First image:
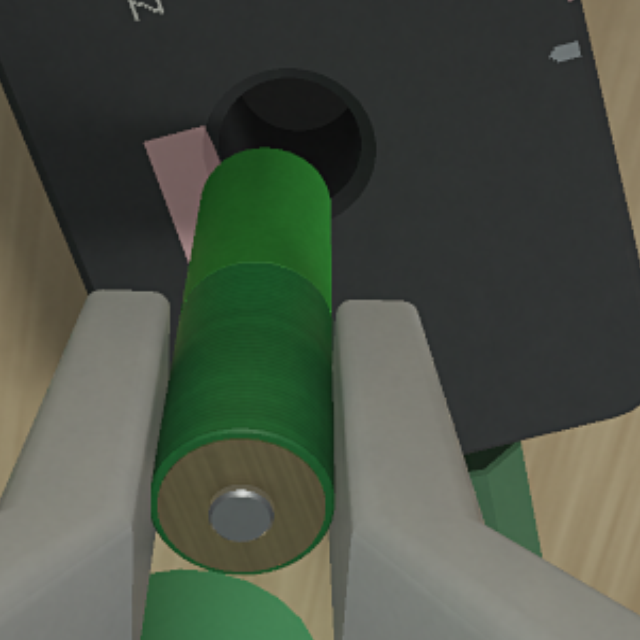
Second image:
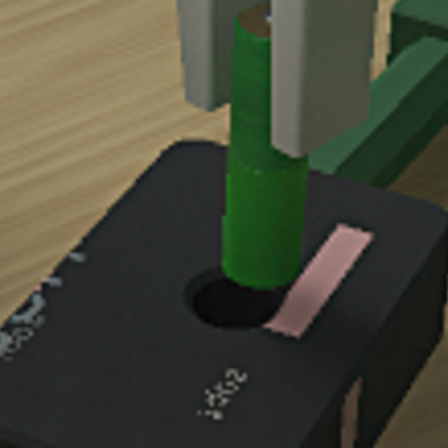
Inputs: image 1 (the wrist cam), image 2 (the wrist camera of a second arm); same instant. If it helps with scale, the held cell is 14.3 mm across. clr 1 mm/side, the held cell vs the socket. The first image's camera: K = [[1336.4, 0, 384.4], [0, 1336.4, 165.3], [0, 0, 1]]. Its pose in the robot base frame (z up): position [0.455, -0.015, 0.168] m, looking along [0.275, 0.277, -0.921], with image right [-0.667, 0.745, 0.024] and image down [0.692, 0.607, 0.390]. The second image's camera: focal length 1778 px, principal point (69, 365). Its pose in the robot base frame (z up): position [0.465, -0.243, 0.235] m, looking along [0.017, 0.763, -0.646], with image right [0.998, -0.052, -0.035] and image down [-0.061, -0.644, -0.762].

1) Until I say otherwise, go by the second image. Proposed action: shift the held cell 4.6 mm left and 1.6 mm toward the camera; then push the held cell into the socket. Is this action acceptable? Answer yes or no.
No. Tilt the held cell's back end 3.0 degrees toward the camera, pivoting on its tip. Then make that move, and guide it straight in.
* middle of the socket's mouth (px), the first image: (289, 150)
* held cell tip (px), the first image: (265, 205)
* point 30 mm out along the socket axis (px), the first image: (276, 273)
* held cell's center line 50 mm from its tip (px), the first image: (241, 507)
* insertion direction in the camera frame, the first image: [-0.02, -0.39, 0.92]
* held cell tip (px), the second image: (261, 267)
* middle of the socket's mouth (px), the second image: (235, 296)
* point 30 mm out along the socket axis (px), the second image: (239, 161)
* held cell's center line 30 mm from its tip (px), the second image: (270, 125)
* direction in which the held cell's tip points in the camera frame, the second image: [0.01, 0.79, 0.61]
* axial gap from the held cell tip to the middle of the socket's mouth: 5.7 mm
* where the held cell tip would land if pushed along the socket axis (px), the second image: (260, 292)
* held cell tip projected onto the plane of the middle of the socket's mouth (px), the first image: (268, 184)
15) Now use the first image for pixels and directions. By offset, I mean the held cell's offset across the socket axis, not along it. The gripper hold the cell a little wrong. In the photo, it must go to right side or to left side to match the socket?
Right side
